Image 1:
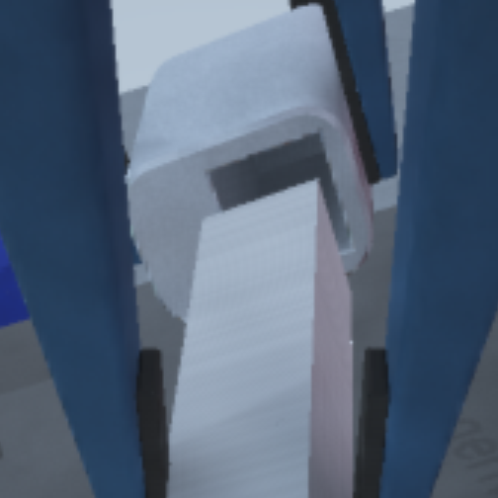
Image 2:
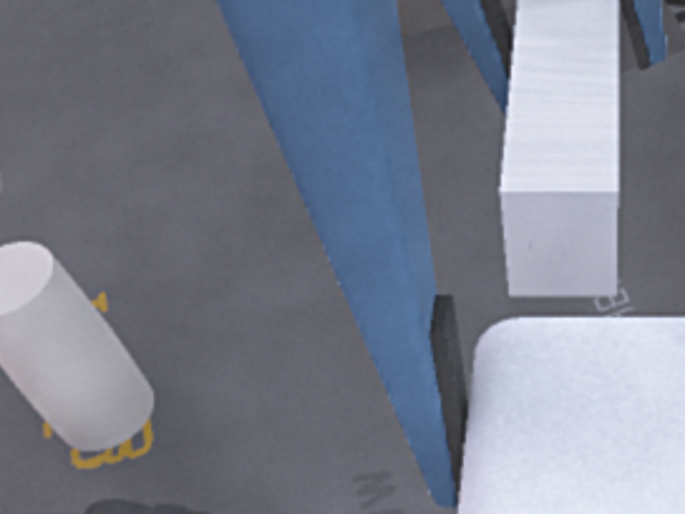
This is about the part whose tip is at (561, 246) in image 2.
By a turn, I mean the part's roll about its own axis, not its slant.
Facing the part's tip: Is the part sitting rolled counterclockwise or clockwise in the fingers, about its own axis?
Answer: Clockwise
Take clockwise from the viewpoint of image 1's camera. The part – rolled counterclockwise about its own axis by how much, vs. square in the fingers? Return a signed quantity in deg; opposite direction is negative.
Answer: 19.0
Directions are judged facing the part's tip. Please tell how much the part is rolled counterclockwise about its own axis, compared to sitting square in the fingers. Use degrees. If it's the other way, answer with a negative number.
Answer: -19.0
